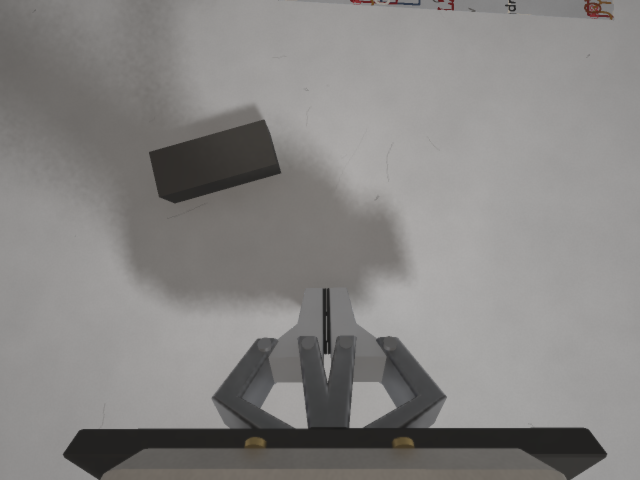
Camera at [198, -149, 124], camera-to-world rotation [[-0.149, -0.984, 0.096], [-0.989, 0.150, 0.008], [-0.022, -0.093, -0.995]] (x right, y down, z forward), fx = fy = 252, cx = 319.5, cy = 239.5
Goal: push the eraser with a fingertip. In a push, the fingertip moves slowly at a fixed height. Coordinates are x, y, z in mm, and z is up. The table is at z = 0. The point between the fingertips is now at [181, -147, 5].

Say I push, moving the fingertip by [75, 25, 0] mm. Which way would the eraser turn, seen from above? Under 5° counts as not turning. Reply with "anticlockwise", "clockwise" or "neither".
anticlockwise

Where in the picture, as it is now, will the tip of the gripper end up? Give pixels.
[252, 154]
